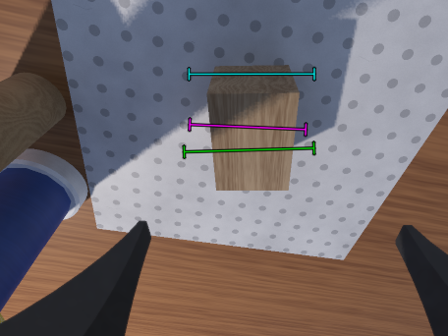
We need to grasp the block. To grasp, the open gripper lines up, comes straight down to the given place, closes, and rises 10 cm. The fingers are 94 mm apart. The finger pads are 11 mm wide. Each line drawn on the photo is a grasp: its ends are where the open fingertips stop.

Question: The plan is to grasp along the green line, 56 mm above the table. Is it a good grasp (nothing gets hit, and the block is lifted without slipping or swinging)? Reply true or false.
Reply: false
